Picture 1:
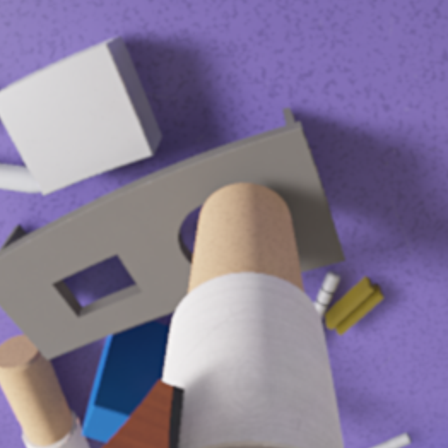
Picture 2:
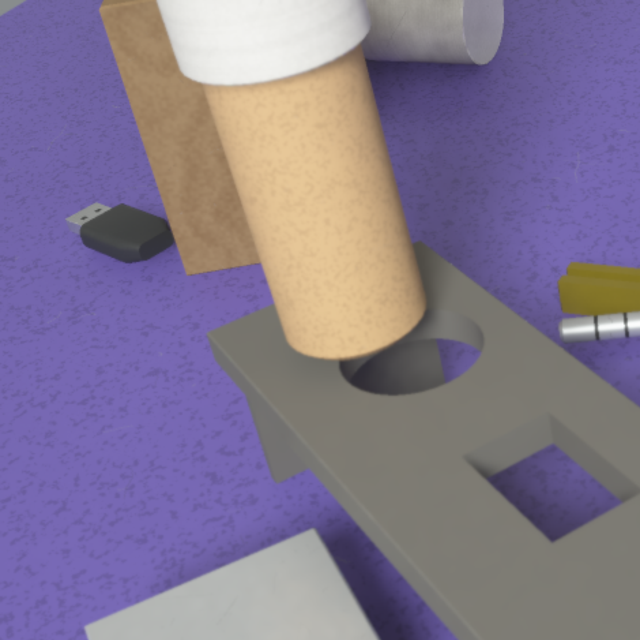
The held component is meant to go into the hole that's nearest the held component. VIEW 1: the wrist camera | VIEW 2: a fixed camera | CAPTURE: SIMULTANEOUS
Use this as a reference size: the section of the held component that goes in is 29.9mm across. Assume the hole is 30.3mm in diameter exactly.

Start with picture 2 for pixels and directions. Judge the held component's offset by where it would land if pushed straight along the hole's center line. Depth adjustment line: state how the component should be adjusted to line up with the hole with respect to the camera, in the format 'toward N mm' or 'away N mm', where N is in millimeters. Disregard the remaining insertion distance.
toward 8 mm
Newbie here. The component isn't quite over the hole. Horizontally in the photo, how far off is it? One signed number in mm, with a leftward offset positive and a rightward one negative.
+9 mm
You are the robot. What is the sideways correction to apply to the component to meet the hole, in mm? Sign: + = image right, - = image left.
+9 mm
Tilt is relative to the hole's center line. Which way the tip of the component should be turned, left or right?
It should be turned to the left.
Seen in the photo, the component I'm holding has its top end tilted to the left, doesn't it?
Yes
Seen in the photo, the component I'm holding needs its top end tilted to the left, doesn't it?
No
